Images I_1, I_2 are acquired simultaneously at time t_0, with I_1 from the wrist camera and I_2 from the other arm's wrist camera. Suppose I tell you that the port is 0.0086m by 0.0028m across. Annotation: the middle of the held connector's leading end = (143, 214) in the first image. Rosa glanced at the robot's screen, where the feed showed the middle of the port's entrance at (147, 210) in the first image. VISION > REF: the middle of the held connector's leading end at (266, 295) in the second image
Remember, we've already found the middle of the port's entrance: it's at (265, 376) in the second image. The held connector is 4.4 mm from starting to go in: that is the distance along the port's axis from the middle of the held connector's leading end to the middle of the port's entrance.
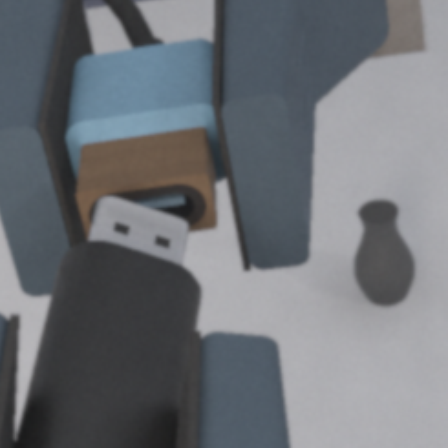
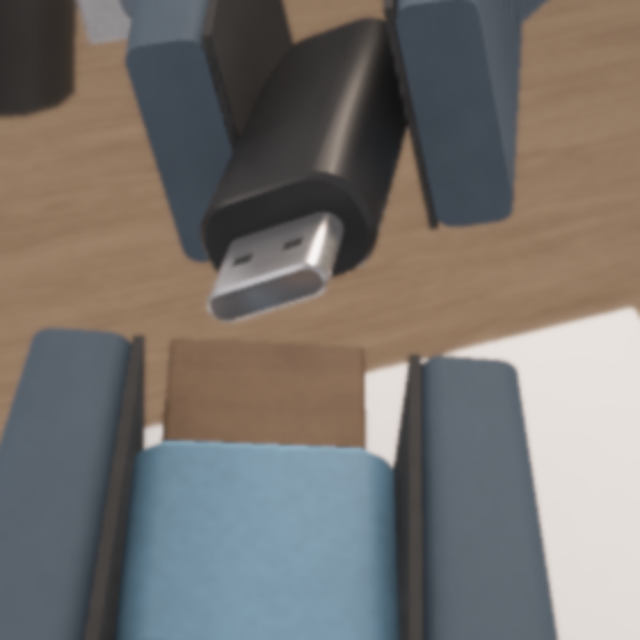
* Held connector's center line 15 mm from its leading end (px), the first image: (114, 356)
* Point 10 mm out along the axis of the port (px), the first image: (145, 279)
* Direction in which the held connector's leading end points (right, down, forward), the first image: [0.13, -0.72, 0.68]
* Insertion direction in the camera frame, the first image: [-0.01, -0.54, 0.84]
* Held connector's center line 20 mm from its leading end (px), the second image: (318, 149)
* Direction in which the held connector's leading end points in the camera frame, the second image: [-0.14, 0.45, -0.88]
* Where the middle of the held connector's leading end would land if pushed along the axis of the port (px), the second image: (264, 346)
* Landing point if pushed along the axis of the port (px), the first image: (144, 185)
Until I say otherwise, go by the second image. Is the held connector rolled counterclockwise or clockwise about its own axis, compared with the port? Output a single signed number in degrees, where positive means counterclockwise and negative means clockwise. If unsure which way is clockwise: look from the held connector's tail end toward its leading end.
-30
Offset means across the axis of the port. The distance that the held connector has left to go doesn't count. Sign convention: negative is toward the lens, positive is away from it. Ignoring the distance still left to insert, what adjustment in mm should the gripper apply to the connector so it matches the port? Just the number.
3
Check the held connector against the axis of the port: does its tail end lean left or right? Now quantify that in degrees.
10° right
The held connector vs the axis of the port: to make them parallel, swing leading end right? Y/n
Yes
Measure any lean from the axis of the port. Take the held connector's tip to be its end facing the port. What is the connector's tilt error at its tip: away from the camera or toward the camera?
The tip is off by 13° toward the camera.
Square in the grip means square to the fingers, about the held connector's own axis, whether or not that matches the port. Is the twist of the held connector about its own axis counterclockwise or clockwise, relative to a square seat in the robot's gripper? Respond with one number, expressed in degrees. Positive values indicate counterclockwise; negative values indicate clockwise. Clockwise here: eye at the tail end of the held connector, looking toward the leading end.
-14
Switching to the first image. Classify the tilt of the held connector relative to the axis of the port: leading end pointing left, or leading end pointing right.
Right
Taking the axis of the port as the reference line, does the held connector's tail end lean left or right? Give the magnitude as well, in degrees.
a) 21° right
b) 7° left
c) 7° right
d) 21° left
b
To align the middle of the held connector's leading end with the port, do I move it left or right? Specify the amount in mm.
0 mm
